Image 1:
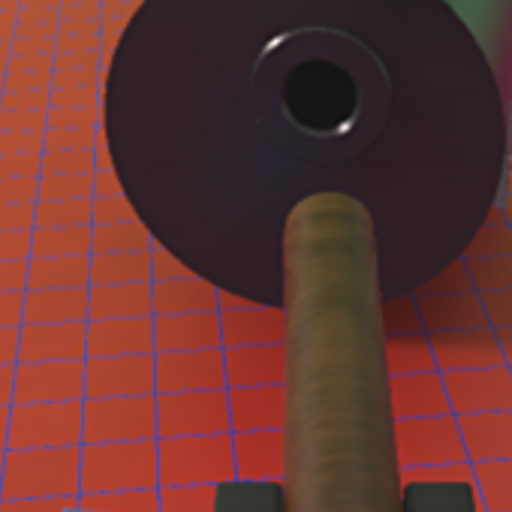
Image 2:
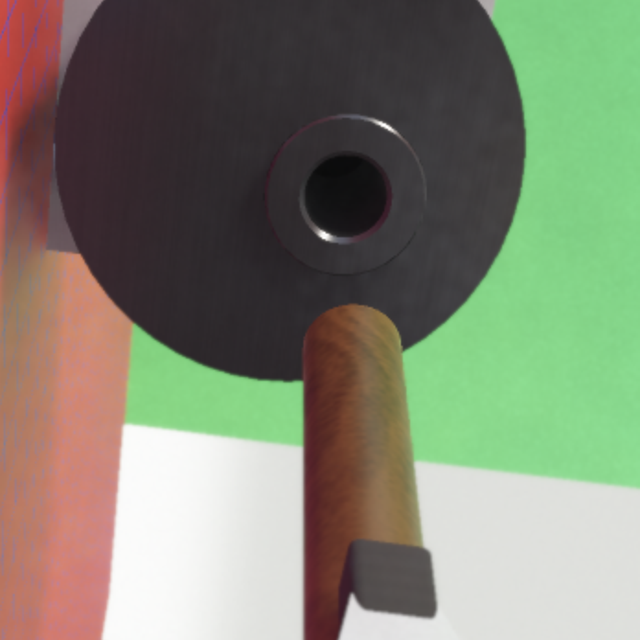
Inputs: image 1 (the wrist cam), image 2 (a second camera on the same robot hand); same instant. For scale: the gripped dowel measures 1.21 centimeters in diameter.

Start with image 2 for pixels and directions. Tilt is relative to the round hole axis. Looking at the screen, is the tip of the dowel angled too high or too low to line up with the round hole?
Too high
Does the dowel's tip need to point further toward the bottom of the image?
Yes
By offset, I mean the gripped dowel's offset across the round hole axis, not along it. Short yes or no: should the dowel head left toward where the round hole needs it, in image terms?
No
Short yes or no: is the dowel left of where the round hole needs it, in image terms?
Yes
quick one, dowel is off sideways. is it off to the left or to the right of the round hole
to the left
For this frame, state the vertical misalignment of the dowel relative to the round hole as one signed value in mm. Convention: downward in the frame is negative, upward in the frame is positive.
-8.5 mm
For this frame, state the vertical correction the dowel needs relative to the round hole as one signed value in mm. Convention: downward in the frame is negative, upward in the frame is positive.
+8.5 mm
